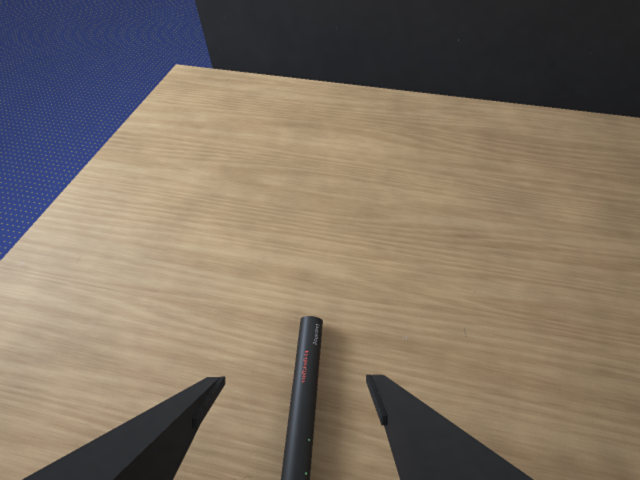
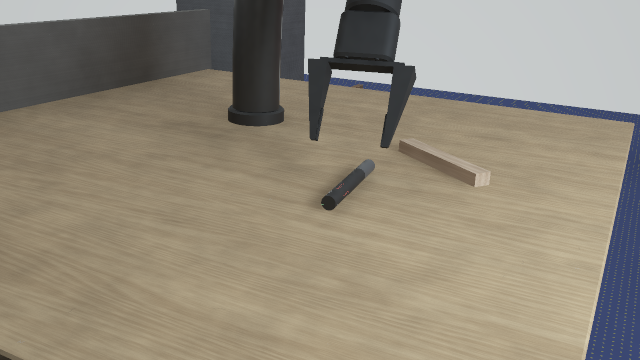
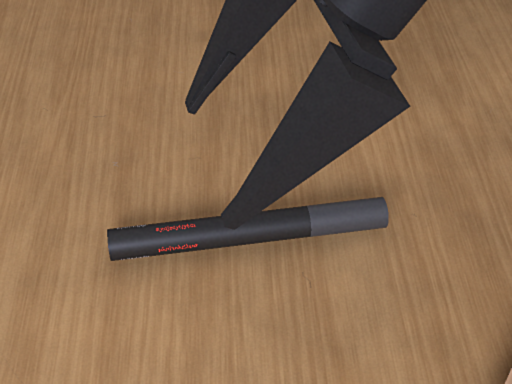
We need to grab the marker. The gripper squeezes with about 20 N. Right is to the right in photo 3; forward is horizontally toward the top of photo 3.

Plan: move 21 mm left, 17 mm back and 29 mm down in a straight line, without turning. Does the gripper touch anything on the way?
No
